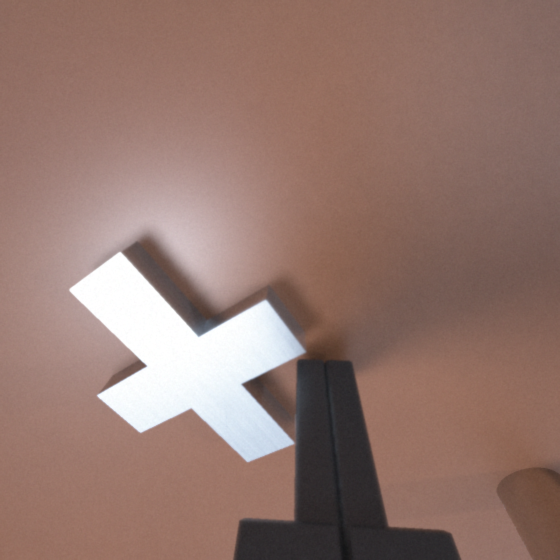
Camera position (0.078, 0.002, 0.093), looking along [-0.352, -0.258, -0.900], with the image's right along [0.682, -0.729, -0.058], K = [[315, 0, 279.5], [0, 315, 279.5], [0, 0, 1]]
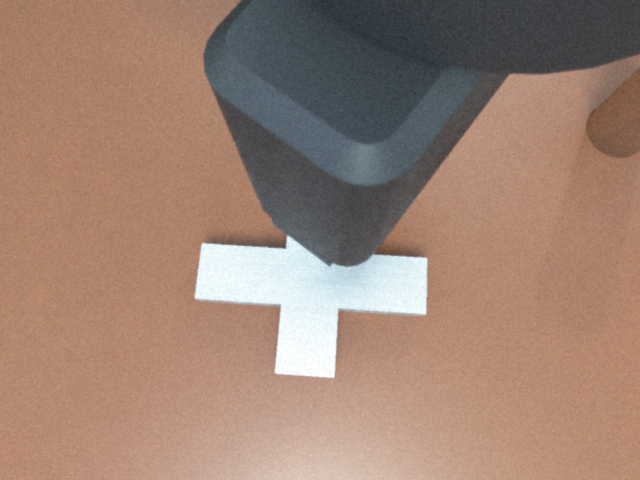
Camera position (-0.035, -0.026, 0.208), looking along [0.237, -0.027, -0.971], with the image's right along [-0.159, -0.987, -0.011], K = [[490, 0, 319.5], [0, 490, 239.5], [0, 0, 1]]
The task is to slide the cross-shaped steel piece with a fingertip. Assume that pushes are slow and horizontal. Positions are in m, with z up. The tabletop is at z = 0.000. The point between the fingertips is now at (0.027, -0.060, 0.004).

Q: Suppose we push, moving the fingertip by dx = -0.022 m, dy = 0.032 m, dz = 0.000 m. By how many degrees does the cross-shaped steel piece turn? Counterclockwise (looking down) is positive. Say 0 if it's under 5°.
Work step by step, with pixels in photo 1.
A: The push goes from (323, 372) to (217, 356).
In photo 1, it goes mostly left.
The center of mass is at (199, 364).
The push's line passes above the center of mass.
Pushing left, above the center of mass, turns it counterclockwise.
Answer: 13
